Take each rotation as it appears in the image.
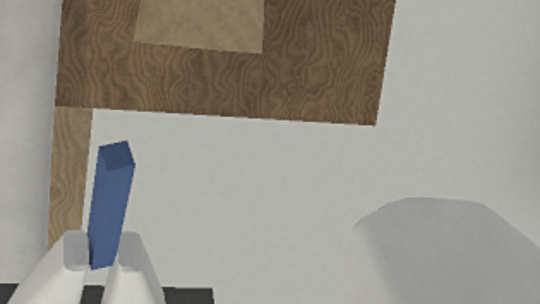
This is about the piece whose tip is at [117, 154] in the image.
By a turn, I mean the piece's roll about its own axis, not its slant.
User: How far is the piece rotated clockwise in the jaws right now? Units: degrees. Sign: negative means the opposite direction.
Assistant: -14
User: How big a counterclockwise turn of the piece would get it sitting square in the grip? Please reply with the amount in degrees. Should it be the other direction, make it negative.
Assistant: -14
